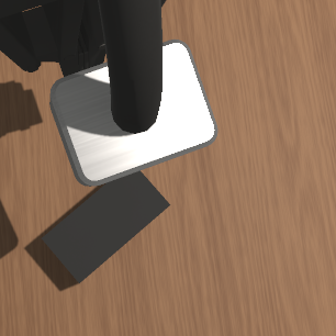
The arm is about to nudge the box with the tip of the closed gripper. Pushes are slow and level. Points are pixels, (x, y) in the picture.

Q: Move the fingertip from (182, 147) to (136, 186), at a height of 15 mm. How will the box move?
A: It slides along with almost no turn.
